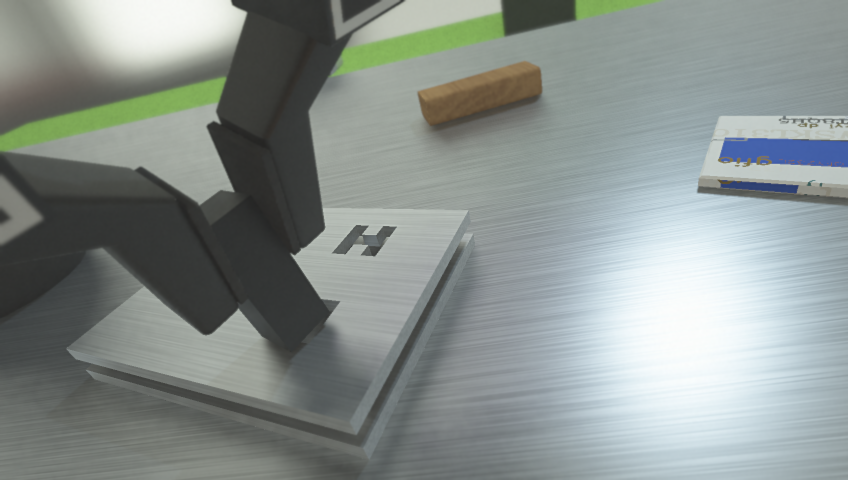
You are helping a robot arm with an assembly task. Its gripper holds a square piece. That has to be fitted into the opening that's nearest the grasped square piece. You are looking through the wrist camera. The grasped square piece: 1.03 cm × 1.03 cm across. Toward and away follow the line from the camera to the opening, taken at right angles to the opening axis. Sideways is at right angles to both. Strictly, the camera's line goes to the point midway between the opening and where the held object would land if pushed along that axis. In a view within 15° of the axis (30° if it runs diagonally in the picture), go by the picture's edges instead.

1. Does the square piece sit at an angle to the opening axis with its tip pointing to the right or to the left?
right

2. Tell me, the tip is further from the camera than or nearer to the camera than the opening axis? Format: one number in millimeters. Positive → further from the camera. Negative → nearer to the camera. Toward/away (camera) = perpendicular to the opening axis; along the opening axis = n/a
-2

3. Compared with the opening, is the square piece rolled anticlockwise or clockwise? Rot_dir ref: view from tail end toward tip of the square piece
clockwise

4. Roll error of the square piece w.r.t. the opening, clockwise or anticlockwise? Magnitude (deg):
clockwise, 15.3°

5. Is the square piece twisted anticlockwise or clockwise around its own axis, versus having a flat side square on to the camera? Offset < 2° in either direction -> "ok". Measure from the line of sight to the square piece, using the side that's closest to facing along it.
anticlockwise
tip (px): [295, 324]
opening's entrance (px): [302, 318]
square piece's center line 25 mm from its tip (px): [220, 224]
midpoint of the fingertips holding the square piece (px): [249, 261]
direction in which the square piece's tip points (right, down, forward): [0.33, 0.76, 0.56]
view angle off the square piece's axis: 54.8°
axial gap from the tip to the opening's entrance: 1 mm
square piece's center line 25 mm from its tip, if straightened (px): [239, 216]
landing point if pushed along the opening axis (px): [297, 328]
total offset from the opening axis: 3 mm
